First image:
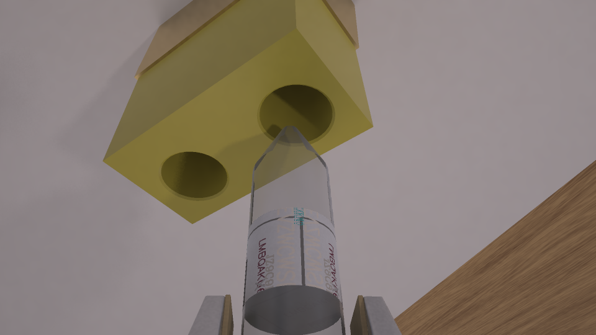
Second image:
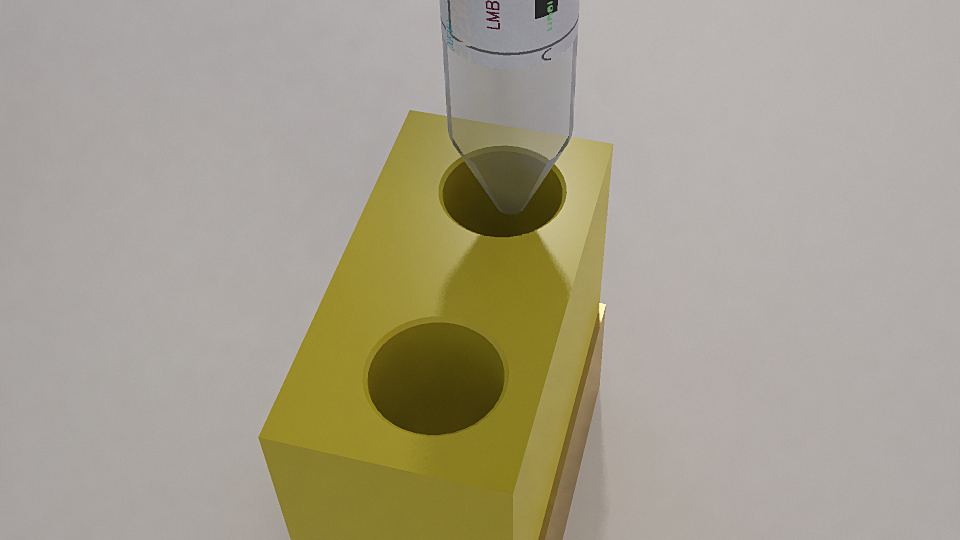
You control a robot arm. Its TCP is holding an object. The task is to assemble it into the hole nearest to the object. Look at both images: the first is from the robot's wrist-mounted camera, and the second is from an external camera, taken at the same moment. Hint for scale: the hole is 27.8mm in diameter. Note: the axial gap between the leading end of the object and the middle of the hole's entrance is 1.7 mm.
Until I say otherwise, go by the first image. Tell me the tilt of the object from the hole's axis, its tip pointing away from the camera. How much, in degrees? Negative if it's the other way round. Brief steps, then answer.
Tip at (289, 132)
50 mm back along its center line: (291, 236)
If it were straight, that would be at (291, 236)
The difference has a component of 0.0 px towards the camera
At about 2.03 px/mm, that's 0.0 / 2.03 = 0.0 mm
Its back end leans asin(0.0 / 50) = 0° that way
So: 0

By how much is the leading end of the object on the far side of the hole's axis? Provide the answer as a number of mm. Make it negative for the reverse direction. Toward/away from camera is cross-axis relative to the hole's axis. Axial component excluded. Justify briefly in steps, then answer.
The first image: tip at (289, 132), hole at (296, 117)
The second image: tip at (510, 204), hole at (502, 189)
Let g be the gap along the axis, d the offset away from the first image's camera, and s the offset to the right in the first image
s ≈ -2.5 mm
In the first image it looks 5.7 mm out along the axis: 0.61 g + 0.8 d + 0.01 s = 5.7
In the second image it looks -3.2 mm out along the axis: 0.7 g - 0.55 d + 0.46 s = -3.2
Solving: g = 1.7 mm, d = 5.9 mm
So: 5.9

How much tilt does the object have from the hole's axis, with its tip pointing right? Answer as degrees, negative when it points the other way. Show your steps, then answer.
Tip at (289, 132)
50 mm back along its center line: (291, 236)
If it were straight, that would be at (291, 236)
The difference has a component of 0.0 px right
At about 3.3 px/mm, that's 0.0 / 3.3 = 0.0 mm
Its back end leans asin(0.0 / 50) = 0° that way
So: 0

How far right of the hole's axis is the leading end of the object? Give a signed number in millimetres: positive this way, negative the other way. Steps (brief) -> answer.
Tip at (289, 132), hole at (296, 117)
Gap along the axis ≈ 1.7 mm
Pushed straight in, it lands at (289, 129)
Its miss has a component of 6.5 px left
Scale that way ≈ 2.61 px/mm
Offset = 6.5 / 2.61 = 2.5 mm
So: -2.5
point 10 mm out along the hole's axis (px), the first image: (296, 133)
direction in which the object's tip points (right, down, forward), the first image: [-0.02, -0.69, 0.73]
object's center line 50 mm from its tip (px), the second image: (509, 24)
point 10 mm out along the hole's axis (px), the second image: (501, 158)
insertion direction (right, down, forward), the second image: [0.02, 0.65, 0.76]
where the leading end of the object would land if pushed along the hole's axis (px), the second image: (510, 209)

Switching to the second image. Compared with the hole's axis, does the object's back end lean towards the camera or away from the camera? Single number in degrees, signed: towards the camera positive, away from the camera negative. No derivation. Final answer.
0

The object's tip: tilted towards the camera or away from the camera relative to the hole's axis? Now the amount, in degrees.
0°
